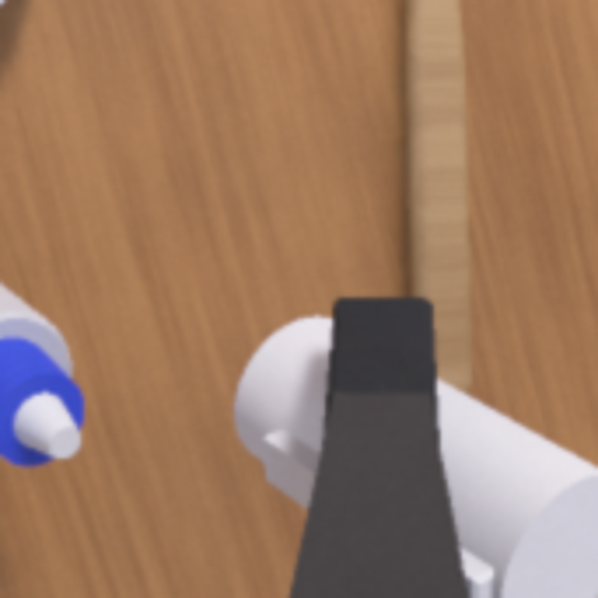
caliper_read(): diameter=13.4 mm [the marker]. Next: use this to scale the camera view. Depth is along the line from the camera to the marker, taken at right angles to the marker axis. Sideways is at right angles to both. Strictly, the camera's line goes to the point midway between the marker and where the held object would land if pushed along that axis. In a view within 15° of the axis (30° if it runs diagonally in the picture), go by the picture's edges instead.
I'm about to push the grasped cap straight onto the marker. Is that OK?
No. Shift the grasped cap 20.4 mm down in the image and 9.8 mm toward the camera. Then slide it straight on.
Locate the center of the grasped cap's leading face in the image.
(297, 389)
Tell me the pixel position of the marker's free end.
(65, 442)
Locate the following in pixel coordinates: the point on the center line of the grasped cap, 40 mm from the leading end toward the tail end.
(558, 552)
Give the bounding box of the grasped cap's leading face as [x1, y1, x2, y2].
[233, 316, 357, 460]
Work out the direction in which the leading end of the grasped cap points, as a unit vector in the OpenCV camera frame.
[-0.65, -0.25, 0.72]
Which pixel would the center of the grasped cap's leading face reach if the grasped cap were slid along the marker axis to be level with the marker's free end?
(222, 340)
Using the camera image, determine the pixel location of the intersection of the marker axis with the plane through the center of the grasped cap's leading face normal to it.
(133, 501)
